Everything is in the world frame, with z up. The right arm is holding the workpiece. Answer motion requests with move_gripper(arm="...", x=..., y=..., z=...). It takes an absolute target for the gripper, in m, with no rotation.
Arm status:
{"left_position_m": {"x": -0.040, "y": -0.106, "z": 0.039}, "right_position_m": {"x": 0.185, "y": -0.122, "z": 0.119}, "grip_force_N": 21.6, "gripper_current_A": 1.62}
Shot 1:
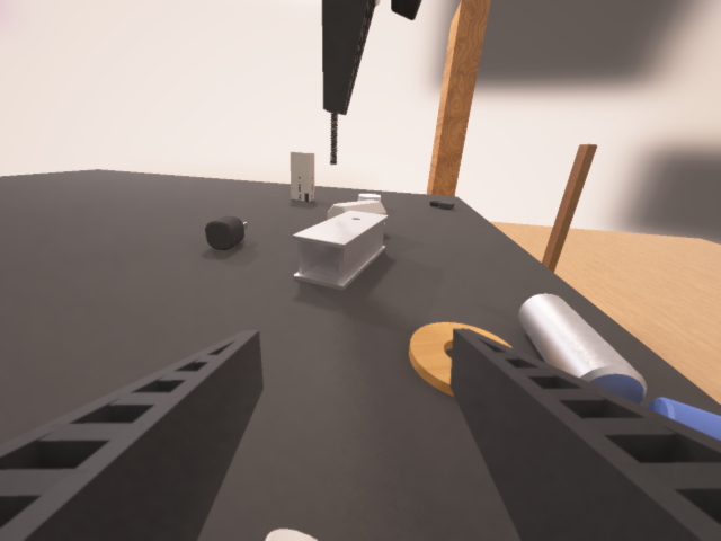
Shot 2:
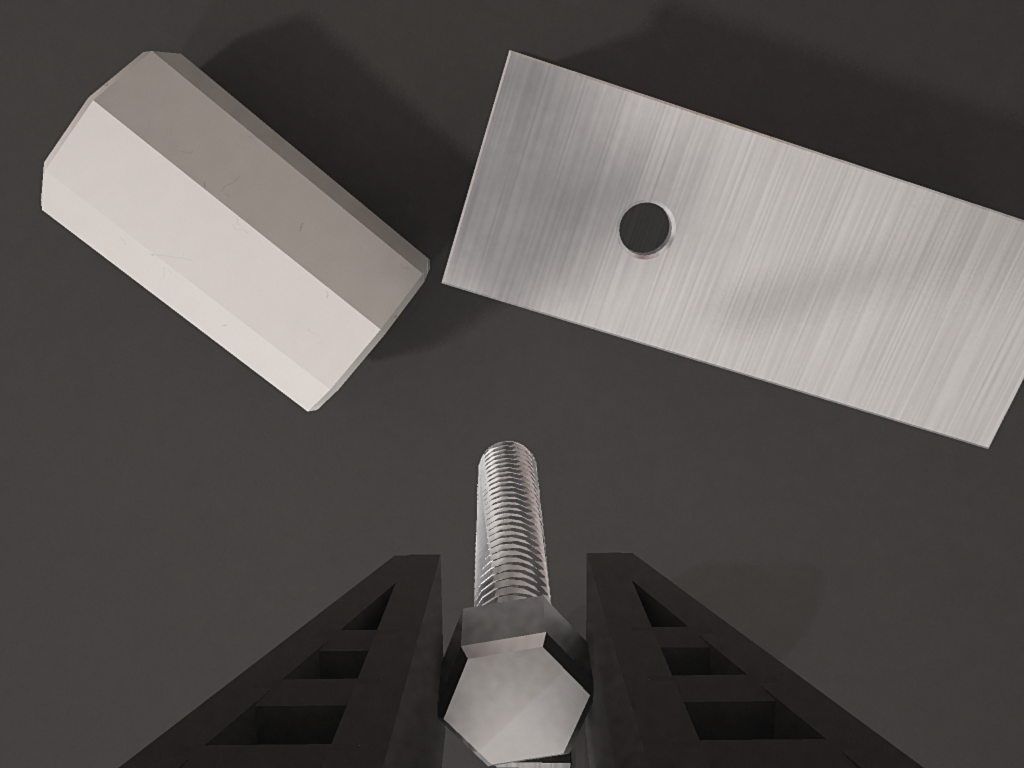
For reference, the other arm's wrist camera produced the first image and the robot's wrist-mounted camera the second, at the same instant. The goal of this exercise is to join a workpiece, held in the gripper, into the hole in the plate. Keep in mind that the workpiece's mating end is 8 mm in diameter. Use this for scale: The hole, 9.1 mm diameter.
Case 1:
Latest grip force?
21.6 N
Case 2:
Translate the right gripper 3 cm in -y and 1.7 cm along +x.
move_gripper(arm="right", x=0.202, y=-0.152, z=0.119)
